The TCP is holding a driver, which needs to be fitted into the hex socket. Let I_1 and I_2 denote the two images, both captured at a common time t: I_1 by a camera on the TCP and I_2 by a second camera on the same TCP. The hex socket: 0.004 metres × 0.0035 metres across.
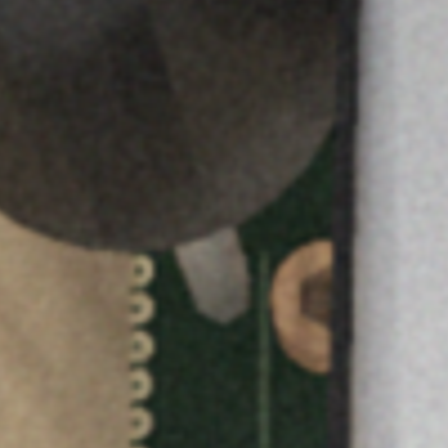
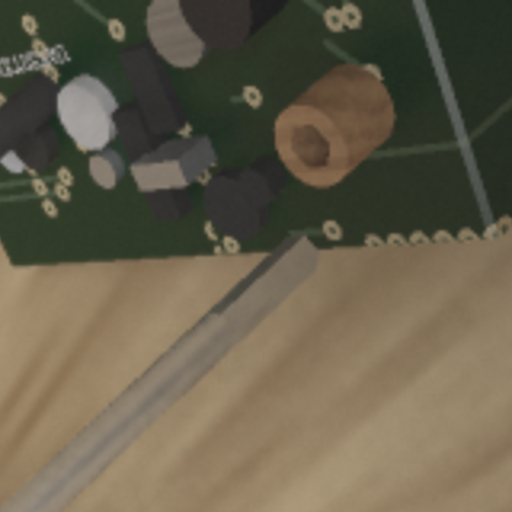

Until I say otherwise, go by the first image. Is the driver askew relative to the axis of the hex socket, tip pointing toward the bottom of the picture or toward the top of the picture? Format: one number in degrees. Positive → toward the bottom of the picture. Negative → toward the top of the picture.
-3

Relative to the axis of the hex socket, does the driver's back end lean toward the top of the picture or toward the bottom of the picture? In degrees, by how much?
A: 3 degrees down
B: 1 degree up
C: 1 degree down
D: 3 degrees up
A

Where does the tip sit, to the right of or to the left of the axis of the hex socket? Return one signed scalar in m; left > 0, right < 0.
0.0060

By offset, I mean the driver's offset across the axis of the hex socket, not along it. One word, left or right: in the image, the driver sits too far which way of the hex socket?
left

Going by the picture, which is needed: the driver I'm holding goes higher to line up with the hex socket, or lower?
higher

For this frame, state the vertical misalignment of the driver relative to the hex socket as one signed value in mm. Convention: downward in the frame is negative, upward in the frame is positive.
-0.9 mm
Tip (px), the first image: (224, 294)
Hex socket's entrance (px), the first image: (328, 297)
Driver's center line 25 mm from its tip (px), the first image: (194, 210)
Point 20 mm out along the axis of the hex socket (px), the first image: (318, 213)
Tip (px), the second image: (303, 251)
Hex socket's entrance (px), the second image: (310, 146)
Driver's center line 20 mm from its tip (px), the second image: (131, 414)
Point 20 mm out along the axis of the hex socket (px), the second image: (124, 308)
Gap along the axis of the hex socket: 0.0044 m
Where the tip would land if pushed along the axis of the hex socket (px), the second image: (343, 216)
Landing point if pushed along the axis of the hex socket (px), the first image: (228, 311)

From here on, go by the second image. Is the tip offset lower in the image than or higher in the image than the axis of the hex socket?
Lower
